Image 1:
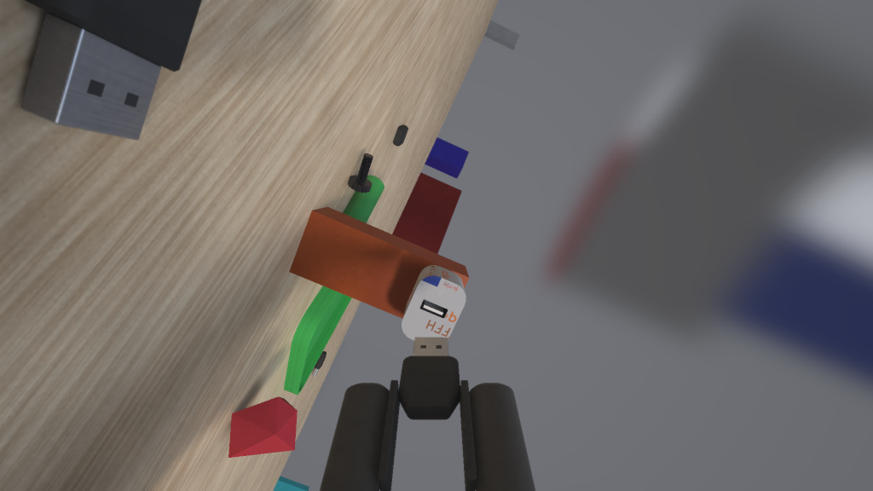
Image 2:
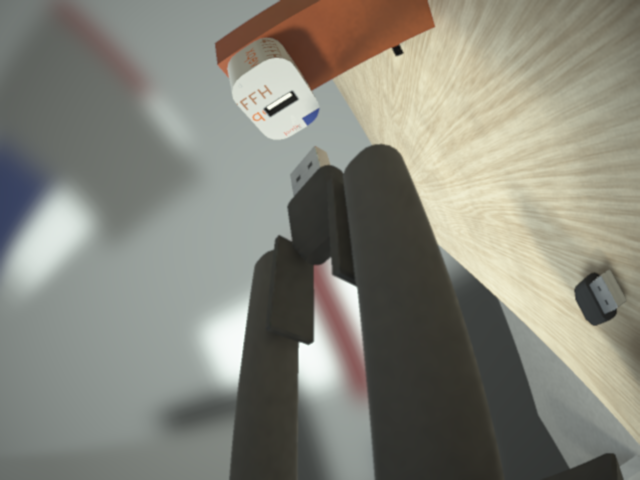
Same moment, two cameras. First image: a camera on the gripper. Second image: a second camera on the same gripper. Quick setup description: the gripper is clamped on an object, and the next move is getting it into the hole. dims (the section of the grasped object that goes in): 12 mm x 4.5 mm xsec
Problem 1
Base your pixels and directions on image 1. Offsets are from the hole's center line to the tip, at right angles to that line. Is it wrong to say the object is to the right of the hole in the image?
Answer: Yes
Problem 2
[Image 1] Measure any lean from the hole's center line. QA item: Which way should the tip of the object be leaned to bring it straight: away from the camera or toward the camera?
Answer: The tip should be leaned 10° away from the camera.
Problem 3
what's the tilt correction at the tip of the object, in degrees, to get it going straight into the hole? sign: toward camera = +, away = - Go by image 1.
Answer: -10°
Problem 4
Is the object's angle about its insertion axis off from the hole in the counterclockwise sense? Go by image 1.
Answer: Yes.
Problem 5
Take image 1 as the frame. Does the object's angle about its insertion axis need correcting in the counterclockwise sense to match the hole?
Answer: No.
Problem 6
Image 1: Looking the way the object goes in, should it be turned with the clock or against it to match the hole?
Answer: With it
